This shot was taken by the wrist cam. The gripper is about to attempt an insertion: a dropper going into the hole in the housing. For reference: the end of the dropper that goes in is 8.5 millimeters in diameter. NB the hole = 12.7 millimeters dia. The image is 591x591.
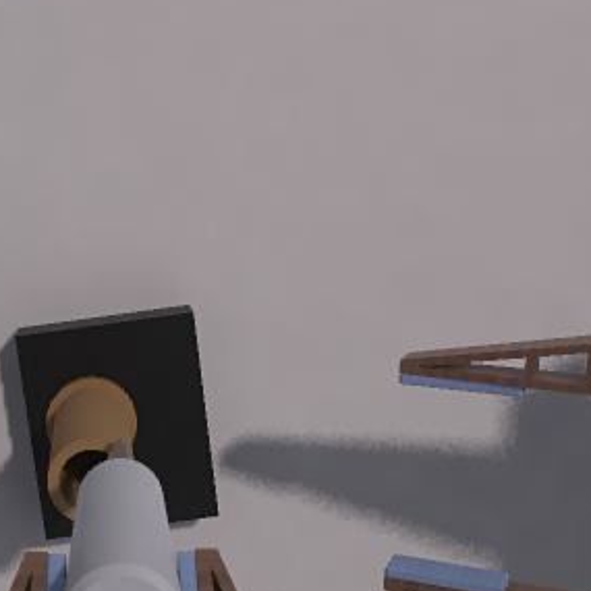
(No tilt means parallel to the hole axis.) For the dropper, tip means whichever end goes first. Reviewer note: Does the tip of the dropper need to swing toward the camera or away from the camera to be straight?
The tip needs to swing 4° toward the camera.
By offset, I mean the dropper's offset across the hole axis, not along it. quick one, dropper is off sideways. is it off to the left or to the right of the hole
to the right
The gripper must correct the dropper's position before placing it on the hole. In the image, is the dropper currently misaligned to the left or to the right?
To the right
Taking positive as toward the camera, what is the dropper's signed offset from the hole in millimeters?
+8 mm
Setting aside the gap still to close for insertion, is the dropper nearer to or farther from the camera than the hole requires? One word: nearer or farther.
nearer
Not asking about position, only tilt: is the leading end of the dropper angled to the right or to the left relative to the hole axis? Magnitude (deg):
Right, 1°
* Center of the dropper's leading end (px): (119, 442)
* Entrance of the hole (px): (91, 481)
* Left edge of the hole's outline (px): (58, 483)
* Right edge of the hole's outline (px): (124, 479)
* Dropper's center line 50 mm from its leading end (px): (120, 503)
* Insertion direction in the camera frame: [-0.03, -0.18, 0.98]
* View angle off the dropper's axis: 10°
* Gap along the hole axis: 4 mm
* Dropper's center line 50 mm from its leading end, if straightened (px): (127, 527)
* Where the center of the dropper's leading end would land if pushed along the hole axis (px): (118, 438)
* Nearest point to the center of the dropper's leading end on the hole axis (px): (91, 486)
